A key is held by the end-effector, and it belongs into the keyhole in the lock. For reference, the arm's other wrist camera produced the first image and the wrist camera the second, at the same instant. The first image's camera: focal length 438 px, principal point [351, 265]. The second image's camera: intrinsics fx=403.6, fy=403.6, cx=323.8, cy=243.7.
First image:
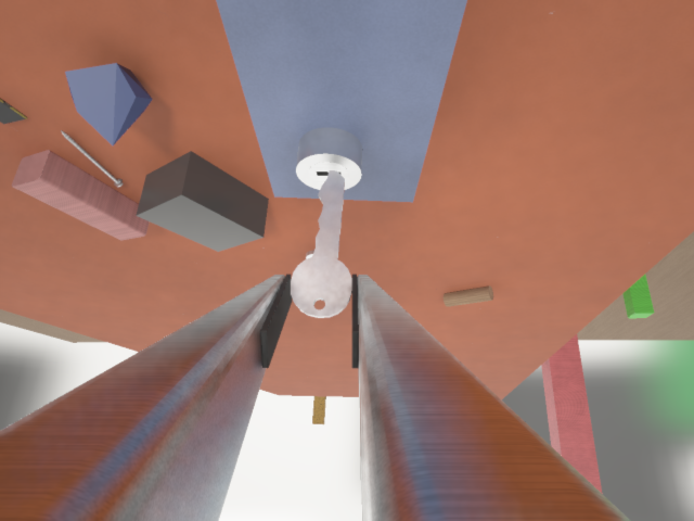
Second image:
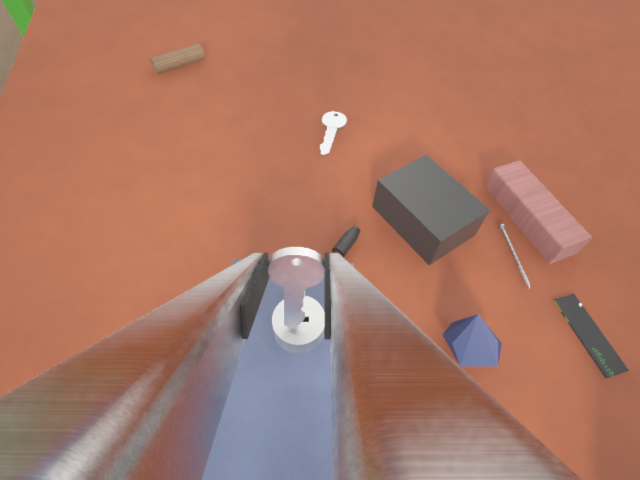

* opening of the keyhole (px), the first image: [328, 173]
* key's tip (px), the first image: [333, 172]
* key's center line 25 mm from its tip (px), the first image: [326, 238]
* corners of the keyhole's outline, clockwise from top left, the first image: [316, 171], [341, 172], [341, 176], [316, 175]
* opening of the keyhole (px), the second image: [298, 318]
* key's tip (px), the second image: [294, 326]
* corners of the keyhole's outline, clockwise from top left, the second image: [288, 315], [309, 316], [308, 322], [288, 321]
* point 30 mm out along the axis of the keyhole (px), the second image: [297, 287]
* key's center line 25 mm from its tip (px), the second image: [295, 294]
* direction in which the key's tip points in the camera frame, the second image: [-0.08, 0.65, 0.76]
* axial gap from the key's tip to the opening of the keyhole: 2 mm
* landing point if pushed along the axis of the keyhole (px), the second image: [294, 328]
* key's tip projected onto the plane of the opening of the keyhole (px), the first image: [333, 167]

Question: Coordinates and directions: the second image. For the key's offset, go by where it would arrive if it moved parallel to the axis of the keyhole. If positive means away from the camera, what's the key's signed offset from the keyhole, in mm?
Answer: -4 mm

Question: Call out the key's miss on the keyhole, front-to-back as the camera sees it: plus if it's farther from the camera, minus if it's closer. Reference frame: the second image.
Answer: -4 mm

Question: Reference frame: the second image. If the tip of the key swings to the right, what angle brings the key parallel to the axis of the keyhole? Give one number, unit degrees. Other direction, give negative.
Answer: 3

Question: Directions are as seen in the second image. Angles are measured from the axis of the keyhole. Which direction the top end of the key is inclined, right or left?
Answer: It is inclined to the right.

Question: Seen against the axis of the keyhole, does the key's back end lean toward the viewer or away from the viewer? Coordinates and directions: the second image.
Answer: away

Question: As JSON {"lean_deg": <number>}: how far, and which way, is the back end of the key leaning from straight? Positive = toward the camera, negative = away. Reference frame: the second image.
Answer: {"lean_deg": -6}

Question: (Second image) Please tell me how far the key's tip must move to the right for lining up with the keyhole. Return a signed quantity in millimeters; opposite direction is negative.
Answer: 2

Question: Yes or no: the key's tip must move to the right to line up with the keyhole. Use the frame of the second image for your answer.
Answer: yes

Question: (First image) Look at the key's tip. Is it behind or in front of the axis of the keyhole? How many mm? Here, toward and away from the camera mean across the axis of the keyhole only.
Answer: 4 mm in front

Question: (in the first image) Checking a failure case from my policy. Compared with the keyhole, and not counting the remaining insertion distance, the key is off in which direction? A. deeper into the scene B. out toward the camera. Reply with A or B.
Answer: B
